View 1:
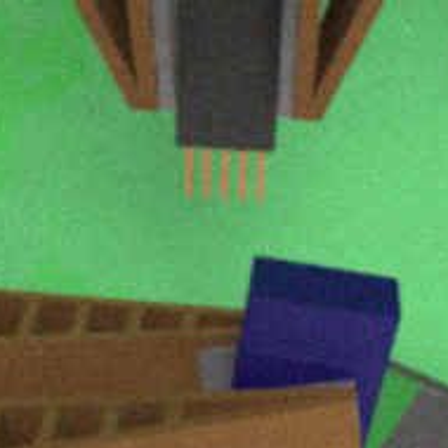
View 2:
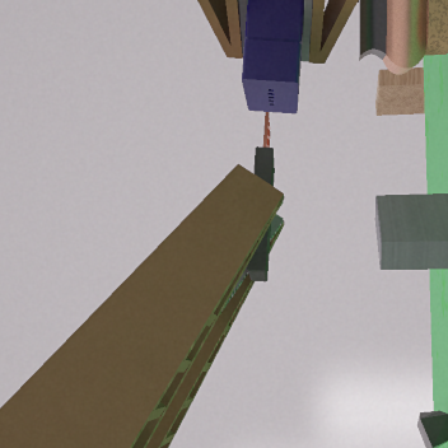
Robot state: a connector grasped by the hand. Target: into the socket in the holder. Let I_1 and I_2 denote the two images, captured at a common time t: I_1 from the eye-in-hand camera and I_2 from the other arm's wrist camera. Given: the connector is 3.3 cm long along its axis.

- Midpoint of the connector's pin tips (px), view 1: [224, 198]
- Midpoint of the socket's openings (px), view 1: [325, 286]
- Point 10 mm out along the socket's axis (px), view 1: [339, 224]
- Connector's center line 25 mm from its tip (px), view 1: [230, 11]
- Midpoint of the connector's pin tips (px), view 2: [268, 122]
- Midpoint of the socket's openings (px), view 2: [271, 97]
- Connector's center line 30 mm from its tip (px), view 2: [258, 264]
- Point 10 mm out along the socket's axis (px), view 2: [268, 140]
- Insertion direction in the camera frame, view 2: [0.08, -1.00, -0.01]
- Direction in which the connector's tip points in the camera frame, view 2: [0.06, -0.99, 0.10]
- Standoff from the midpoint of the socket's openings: 10.7 mm
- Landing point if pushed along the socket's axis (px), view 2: [271, 71]
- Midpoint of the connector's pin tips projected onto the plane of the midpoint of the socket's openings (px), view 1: [213, 265]
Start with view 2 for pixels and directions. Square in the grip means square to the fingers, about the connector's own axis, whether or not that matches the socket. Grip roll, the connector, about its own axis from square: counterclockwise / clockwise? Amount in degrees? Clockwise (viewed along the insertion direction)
0°
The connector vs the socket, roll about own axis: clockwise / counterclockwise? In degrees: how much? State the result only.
0°
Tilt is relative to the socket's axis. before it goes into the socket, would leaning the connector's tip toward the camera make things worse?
no
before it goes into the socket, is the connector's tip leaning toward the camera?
no
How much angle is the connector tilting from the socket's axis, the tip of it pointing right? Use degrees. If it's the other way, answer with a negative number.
0
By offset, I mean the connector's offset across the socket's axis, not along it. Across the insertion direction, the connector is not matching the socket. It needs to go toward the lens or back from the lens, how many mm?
Back from the lens, 17.0 mm.
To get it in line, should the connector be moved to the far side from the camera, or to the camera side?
To the far side from the camera, 17.0 mm.
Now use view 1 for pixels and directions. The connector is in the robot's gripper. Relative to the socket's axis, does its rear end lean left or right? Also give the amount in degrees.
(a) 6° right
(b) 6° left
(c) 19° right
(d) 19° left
b
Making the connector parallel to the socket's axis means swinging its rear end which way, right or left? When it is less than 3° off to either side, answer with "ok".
Right
